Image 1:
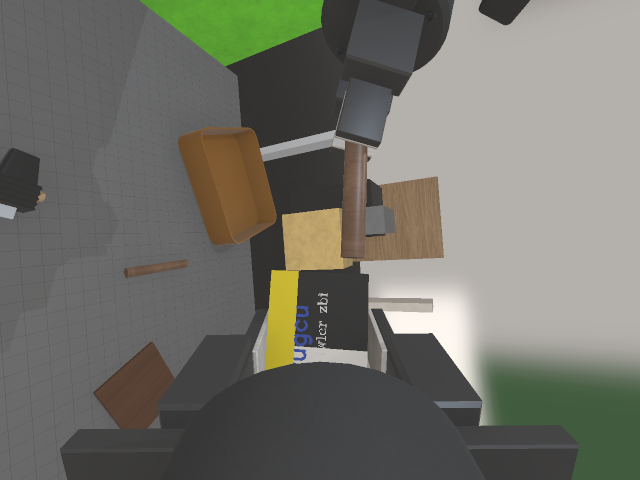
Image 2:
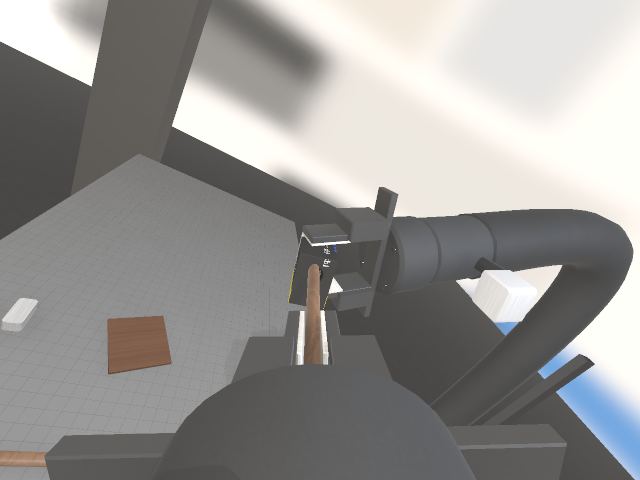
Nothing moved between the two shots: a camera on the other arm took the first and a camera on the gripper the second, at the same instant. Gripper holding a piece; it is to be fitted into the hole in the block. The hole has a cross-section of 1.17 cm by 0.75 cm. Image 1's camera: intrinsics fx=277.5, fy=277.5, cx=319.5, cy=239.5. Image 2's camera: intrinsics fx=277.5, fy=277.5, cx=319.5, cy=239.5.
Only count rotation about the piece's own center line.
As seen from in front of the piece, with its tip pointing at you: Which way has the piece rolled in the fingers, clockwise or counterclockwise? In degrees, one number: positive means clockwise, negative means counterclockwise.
-11
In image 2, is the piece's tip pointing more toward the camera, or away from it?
Away
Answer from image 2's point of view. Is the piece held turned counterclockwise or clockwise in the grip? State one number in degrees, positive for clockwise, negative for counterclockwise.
11
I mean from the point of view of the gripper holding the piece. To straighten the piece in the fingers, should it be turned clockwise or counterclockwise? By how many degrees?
Counterclockwise, 11°
